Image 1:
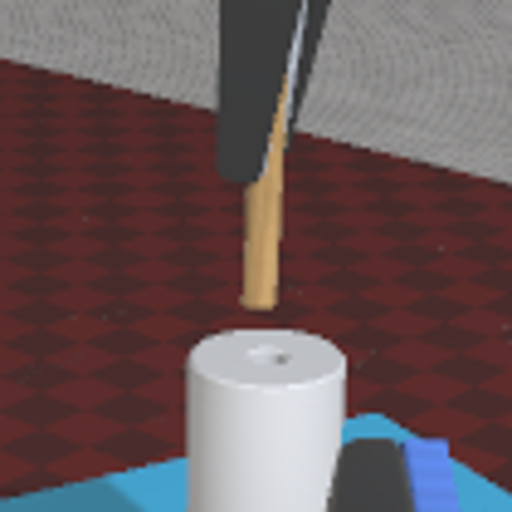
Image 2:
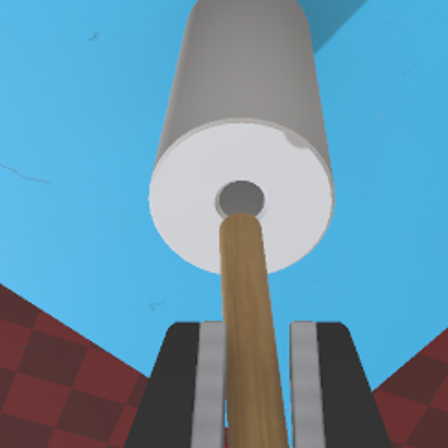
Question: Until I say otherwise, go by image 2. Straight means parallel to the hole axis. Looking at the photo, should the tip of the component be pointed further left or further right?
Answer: It should be pointed further right.

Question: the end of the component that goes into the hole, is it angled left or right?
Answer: left

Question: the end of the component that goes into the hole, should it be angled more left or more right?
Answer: right

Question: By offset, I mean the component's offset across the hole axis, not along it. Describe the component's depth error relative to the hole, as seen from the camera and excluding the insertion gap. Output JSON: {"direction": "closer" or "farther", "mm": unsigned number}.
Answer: {"direction": "closer", "mm": 1.3}
